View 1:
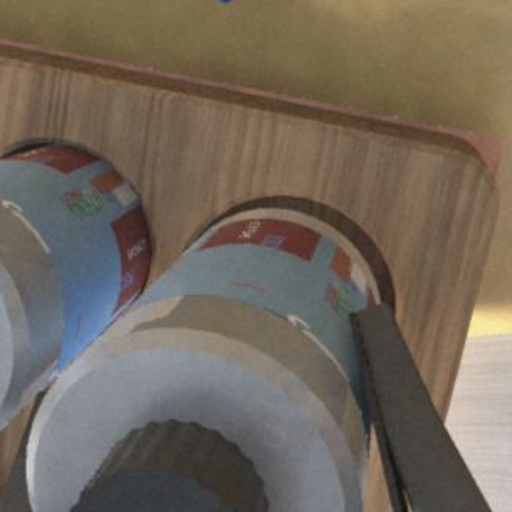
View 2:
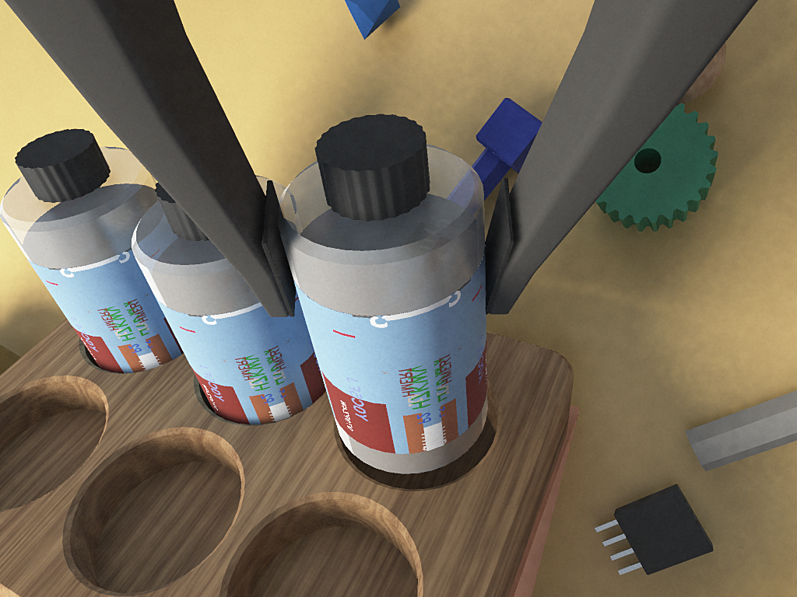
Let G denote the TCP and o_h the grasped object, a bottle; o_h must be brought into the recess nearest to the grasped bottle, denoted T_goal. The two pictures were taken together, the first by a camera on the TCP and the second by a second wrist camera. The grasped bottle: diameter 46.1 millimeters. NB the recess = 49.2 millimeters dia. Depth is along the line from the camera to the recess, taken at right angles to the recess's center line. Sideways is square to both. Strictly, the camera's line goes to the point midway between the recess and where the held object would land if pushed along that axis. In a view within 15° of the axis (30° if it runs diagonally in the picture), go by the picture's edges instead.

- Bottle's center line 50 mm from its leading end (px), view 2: (393,290)
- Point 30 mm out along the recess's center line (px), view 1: (261,353)
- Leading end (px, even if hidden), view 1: (275,308)
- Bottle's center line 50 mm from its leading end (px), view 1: (230,403)

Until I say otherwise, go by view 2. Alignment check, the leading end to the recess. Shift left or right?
Right

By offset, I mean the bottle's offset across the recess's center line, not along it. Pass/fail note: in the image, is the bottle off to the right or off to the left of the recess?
Off to the left
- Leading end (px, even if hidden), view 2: (411,409)
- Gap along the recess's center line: 2.2 mm
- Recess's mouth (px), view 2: (416,414)
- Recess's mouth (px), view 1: (283,304)
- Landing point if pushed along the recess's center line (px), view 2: (412,414)
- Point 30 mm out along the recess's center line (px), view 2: (407,349)
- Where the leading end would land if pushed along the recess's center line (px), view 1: (277,304)
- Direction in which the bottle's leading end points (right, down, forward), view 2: [0.11, 0.73, 0.68]

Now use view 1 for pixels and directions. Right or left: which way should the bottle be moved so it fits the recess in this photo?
right

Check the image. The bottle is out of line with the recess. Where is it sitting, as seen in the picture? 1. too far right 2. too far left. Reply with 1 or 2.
2
